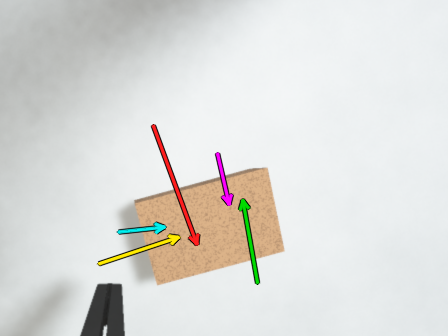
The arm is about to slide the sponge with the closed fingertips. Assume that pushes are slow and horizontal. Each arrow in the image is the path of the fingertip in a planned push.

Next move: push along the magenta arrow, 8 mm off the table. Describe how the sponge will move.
It slides, and turns clockwise by about 25° (seen from above).

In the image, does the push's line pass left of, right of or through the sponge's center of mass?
Right of it

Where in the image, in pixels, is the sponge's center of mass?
[205, 224]

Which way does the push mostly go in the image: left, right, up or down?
down
